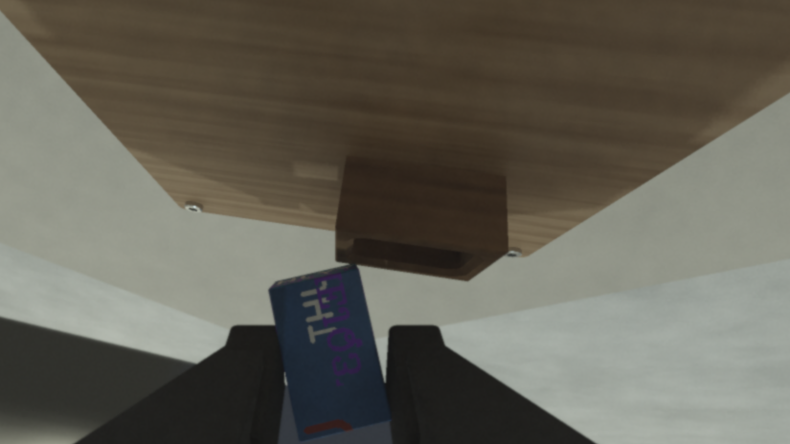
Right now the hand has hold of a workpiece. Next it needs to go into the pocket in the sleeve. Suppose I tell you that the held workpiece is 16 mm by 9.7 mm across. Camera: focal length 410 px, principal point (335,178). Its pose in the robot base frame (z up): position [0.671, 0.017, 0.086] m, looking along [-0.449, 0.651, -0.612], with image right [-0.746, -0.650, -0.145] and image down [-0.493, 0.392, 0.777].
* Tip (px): (314,275)
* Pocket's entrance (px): (409,259)
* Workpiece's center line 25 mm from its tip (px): (344,416)
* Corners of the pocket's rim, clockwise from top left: (353,238), (481,257), (457,276), (350,260)
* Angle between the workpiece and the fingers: 62.2°
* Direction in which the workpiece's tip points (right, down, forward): [-0.22, -0.97, 0.10]
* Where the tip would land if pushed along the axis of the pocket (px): (318,252)

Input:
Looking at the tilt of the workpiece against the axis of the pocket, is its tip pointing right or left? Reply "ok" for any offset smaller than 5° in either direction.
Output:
Left

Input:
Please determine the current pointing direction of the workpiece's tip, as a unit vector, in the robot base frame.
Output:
[0.59, -0.17, -0.79]

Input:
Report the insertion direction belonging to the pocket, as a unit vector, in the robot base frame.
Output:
[0.14, -0.17, -0.98]

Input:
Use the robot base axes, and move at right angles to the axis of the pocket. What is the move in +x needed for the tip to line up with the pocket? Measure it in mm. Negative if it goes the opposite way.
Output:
-10.0

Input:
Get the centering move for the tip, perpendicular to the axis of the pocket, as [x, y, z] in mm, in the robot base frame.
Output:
[-10.0, -13.7, 0.9]

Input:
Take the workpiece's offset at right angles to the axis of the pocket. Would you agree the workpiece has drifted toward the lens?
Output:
No

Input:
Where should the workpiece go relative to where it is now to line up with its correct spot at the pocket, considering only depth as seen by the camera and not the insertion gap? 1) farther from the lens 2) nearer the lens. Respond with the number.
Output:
2

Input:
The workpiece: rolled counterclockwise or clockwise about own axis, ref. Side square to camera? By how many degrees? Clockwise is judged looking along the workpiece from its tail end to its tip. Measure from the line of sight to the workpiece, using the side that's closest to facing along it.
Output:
Counterclockwise, 3.6°

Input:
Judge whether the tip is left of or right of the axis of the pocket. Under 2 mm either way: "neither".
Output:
Left

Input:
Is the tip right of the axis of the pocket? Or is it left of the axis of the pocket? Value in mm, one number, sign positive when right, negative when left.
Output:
-16.5

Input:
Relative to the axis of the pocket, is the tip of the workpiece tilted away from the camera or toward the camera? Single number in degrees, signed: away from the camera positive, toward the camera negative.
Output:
-21.1
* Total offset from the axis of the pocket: 17.0 mm
